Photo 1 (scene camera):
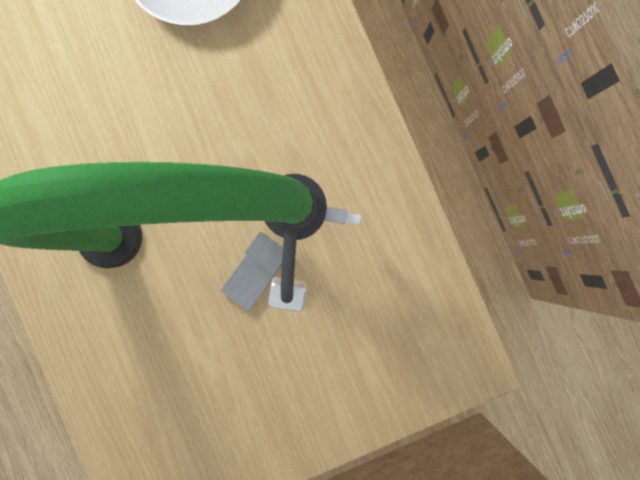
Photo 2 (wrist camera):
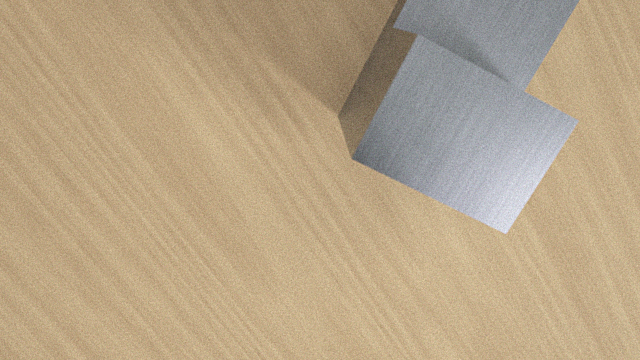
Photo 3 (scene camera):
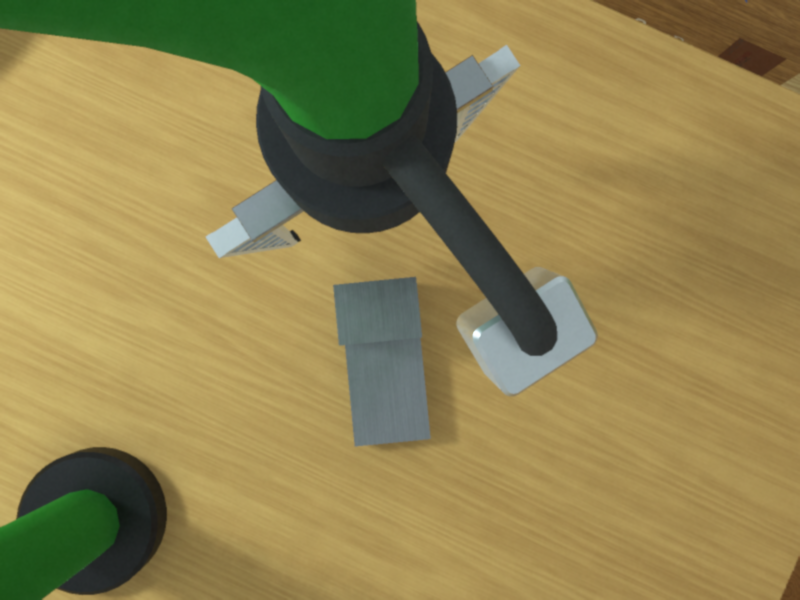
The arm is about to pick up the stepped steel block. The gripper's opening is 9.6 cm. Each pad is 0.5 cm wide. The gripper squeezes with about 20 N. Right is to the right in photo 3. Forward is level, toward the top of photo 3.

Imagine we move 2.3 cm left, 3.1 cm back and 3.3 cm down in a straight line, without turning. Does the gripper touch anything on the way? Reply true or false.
false
